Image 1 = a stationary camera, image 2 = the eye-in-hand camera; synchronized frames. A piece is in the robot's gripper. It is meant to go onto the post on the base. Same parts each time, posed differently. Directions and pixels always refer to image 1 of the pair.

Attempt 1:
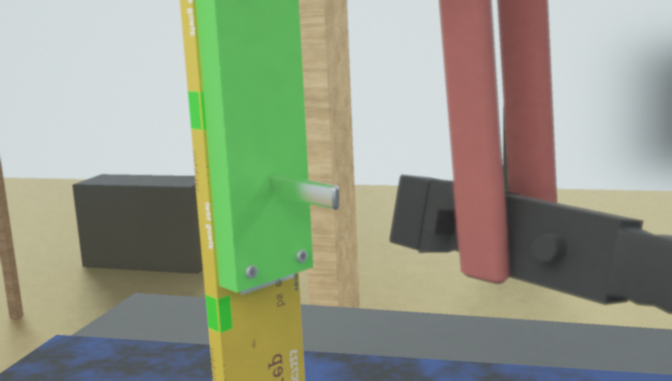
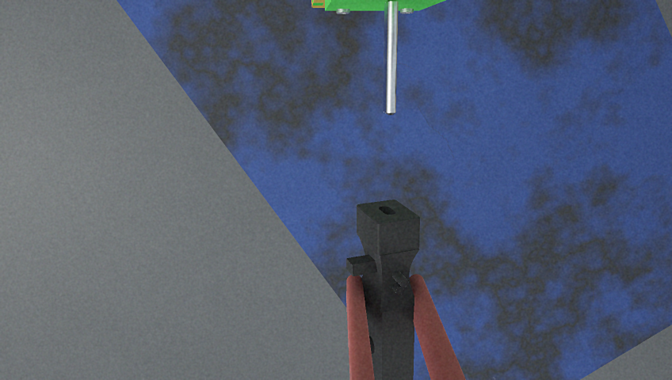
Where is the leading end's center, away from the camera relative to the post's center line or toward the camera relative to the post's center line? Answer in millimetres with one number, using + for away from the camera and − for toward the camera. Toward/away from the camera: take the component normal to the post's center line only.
-0.7
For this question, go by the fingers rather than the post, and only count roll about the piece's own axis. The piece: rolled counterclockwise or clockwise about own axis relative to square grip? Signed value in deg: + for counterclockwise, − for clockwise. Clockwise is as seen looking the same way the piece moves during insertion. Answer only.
-18
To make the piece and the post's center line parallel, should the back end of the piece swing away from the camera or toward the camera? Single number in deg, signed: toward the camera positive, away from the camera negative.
2
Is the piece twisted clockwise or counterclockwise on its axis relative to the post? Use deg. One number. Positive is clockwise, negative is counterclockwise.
14
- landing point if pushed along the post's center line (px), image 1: (336, 194)
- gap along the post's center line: 28.6 mm

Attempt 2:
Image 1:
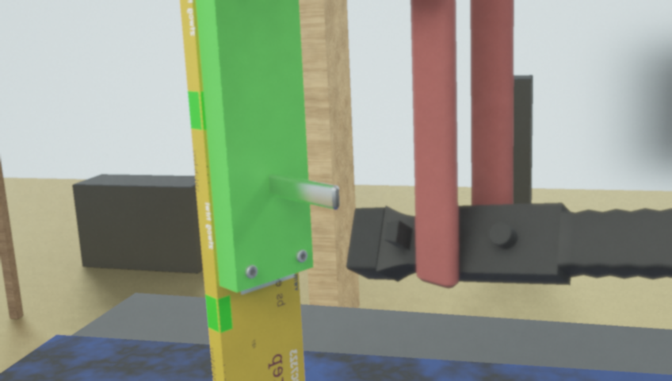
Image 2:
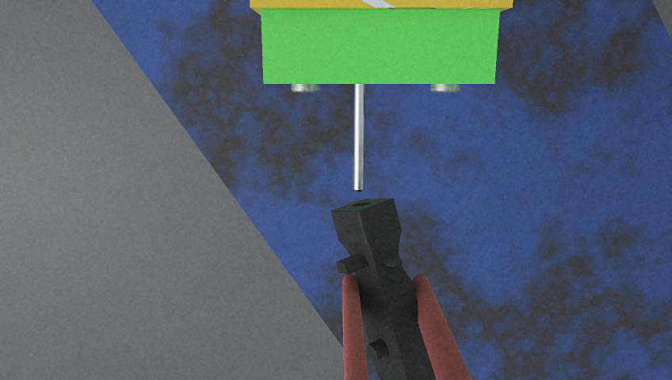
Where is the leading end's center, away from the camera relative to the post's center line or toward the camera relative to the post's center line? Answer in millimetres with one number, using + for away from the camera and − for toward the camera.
6.1
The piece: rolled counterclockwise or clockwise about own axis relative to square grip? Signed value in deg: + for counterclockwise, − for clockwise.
-30
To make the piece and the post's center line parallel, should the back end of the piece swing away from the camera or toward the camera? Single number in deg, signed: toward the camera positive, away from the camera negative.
12
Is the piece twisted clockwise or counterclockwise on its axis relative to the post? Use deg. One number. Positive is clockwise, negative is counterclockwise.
30
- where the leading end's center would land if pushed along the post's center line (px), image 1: (343, 239)
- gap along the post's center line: 7.8 mm

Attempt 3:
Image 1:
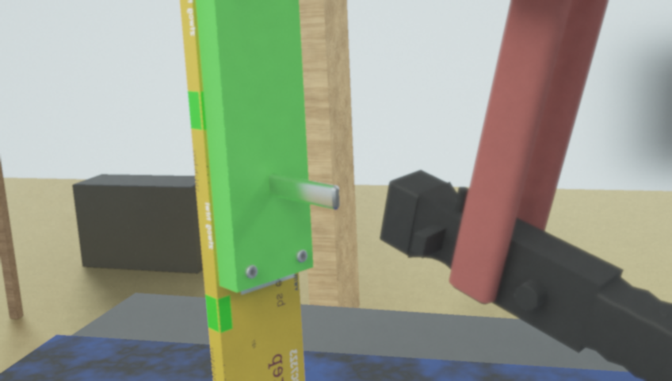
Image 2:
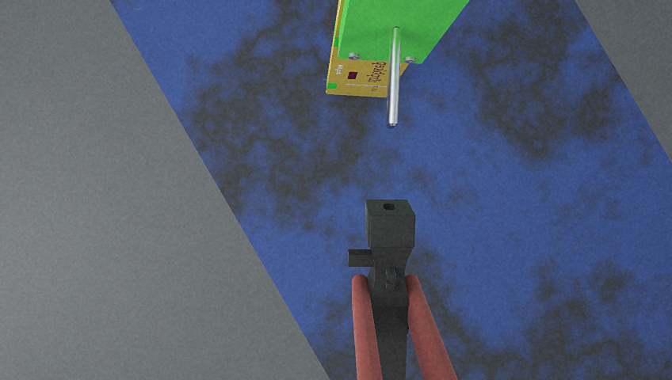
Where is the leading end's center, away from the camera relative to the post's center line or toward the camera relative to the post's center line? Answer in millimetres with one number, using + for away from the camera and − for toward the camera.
-0.6
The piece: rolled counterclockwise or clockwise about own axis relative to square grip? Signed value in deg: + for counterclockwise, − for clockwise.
0
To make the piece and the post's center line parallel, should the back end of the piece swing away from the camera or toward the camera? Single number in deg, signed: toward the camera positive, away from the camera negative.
9
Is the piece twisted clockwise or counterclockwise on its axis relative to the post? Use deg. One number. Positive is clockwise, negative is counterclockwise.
-3
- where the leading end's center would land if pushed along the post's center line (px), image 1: (337, 191)
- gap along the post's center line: 24.6 mm

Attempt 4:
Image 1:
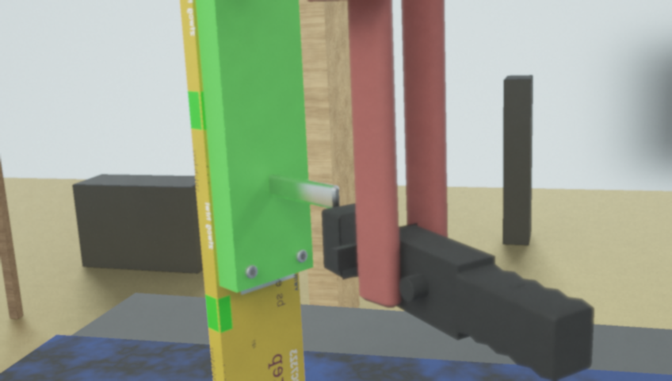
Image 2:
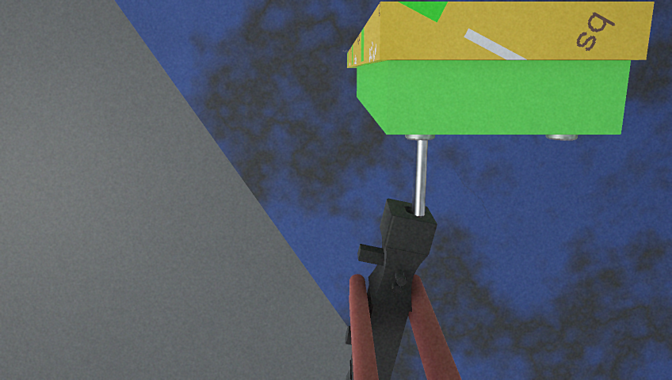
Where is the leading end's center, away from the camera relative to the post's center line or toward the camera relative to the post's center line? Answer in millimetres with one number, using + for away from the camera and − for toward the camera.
3.6
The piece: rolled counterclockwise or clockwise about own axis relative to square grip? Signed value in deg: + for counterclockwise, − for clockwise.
1
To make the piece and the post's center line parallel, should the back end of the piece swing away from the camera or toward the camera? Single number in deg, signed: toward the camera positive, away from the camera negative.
-11
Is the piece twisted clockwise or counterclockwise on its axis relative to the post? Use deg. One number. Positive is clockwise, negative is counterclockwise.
0
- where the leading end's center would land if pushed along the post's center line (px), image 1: (338, 234)
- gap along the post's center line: 1.7 mm
